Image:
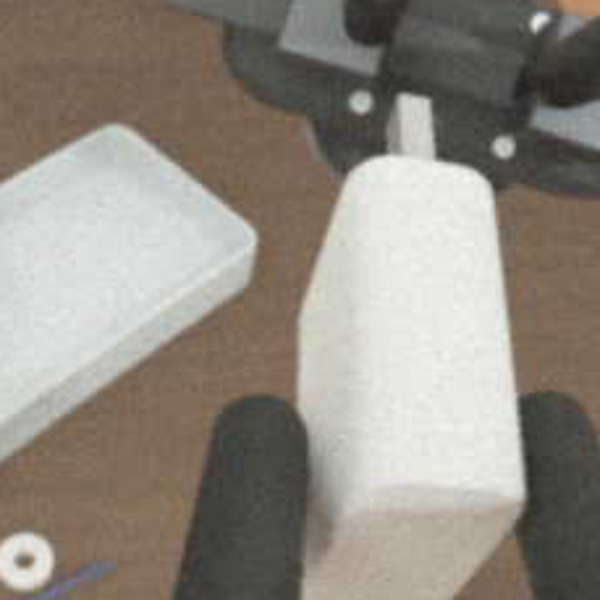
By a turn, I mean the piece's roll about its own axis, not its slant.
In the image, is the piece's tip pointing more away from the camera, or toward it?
away

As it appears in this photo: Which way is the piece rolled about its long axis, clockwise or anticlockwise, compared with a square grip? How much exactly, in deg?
14° clockwise

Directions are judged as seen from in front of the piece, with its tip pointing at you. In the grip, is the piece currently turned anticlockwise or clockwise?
anticlockwise

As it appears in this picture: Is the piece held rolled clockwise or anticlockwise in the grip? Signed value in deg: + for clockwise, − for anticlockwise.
14

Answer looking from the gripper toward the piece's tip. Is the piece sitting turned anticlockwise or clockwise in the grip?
clockwise
